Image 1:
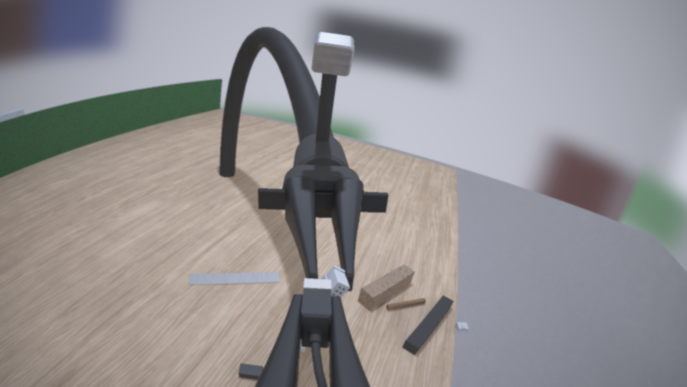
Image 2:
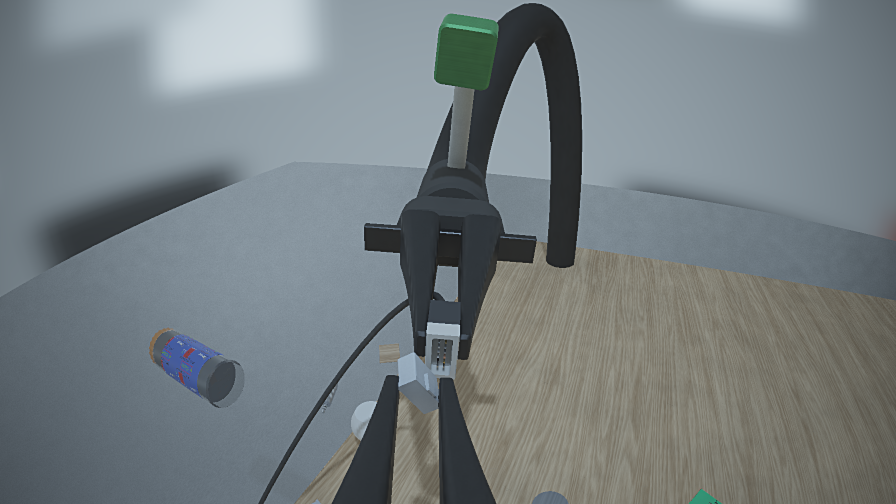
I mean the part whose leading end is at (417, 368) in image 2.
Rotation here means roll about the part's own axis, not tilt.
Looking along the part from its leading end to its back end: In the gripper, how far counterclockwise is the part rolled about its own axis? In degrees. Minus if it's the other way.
-32

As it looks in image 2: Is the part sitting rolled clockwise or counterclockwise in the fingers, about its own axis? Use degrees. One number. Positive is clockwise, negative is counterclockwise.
-32
